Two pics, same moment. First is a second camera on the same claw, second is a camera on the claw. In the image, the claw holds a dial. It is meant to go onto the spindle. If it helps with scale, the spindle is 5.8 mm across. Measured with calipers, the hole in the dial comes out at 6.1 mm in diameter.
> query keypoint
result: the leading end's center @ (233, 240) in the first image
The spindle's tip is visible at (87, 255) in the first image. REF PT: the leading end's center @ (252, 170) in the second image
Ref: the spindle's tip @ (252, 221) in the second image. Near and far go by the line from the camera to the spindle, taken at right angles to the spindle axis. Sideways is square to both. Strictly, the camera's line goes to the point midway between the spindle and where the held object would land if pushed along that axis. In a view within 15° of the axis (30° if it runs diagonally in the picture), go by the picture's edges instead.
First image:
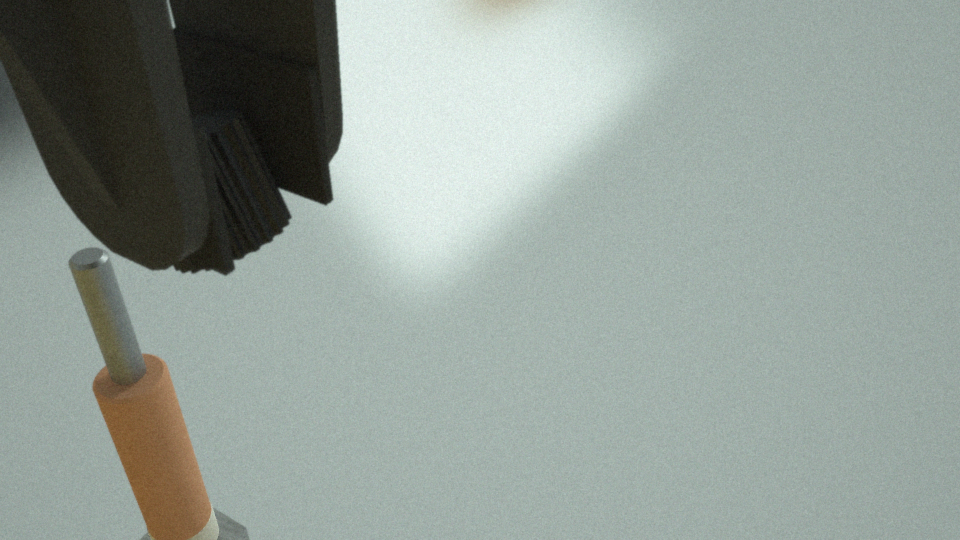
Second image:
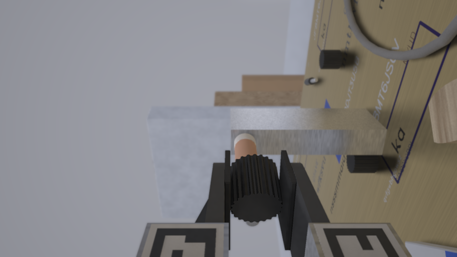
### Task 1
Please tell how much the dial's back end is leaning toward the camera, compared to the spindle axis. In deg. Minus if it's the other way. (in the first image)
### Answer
-16

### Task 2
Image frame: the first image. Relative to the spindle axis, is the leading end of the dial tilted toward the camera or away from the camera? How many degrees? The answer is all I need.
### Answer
16° toward
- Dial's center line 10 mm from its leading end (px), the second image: (255, 195)
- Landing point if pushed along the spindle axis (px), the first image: (251, 322)
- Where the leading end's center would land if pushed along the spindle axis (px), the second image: (250, 150)
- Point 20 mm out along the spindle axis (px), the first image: (46, 139)

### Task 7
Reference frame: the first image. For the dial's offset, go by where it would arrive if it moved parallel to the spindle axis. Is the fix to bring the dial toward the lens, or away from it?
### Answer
Away from the lens, 27 mm.

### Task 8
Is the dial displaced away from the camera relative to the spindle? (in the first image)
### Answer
No
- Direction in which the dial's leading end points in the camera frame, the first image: [0.31, 0.84, 0.45]

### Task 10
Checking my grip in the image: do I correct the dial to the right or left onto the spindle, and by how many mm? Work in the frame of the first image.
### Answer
Left, 19 mm

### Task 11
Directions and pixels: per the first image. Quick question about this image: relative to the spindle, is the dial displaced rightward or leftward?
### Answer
It's displaced rightward.
